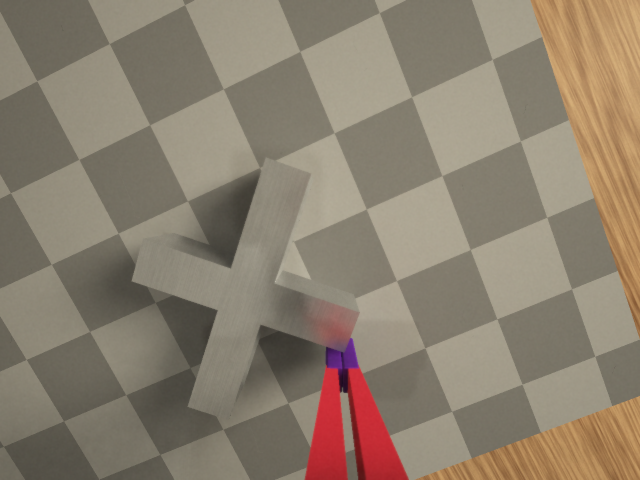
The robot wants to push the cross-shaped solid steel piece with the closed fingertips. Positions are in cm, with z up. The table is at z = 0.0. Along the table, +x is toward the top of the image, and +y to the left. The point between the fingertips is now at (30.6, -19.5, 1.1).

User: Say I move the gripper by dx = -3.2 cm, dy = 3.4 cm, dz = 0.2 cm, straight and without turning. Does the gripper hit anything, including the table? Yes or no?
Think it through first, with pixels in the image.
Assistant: Path of the gripper's tip: (339, 348) to (280, 401)
Height above the table: 1.1 cm to 1.3 cm
Nothing is in the way.
Answer: No

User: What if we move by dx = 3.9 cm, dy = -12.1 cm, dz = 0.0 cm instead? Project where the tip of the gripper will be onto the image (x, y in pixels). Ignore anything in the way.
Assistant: (558, 283)

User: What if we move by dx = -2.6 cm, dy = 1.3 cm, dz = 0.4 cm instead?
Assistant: (315, 394)

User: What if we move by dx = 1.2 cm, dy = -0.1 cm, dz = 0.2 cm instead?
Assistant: (341, 329)
